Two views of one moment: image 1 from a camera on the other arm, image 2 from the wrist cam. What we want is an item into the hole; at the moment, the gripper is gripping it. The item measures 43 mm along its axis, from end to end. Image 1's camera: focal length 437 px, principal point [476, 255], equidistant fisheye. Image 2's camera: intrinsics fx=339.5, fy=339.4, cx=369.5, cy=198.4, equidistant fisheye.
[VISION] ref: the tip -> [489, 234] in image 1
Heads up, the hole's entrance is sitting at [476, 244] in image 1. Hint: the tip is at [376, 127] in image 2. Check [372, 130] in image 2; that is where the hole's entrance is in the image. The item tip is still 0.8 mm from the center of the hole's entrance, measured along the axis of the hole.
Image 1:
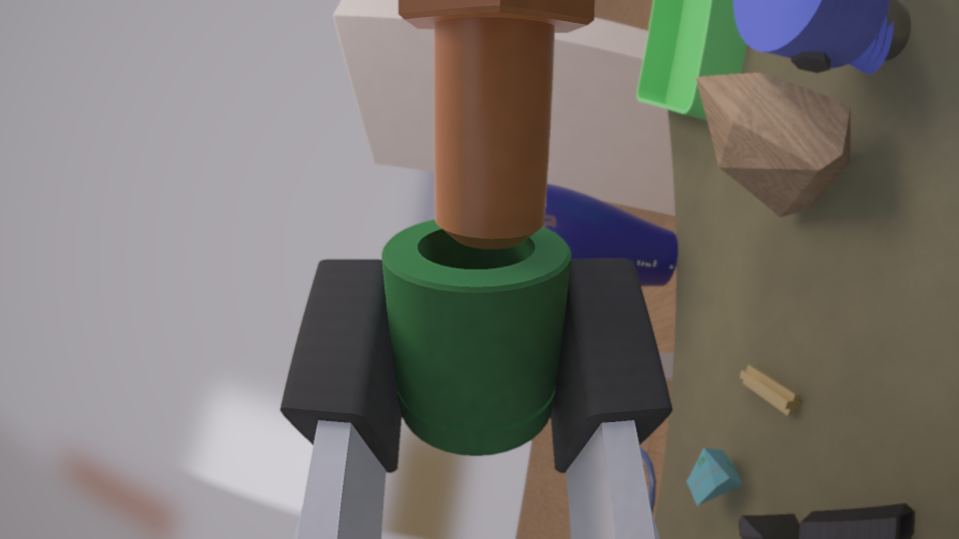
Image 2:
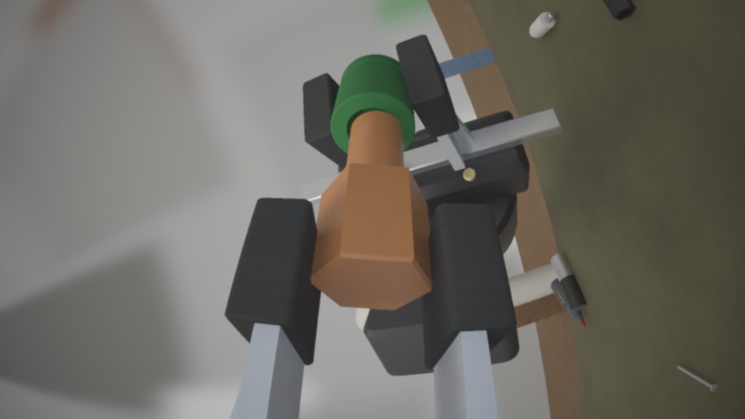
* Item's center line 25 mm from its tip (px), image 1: [494, 8]
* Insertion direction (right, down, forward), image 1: [0.00, 0.92, 0.40]
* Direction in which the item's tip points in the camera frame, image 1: [-0.02, 0.91, 0.41]
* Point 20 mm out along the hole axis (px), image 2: [368, 187]
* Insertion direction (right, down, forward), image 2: [0.05, -0.74, 0.67]
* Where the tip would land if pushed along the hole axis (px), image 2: [376, 125]
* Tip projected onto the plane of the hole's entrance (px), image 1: [489, 241]

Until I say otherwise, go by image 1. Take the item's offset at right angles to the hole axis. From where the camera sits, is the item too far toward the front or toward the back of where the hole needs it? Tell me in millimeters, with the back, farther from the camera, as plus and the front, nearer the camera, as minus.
+0.9 mm

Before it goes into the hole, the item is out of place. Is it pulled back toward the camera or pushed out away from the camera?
Pushed out

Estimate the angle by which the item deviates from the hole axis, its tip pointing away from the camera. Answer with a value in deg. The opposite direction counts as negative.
0
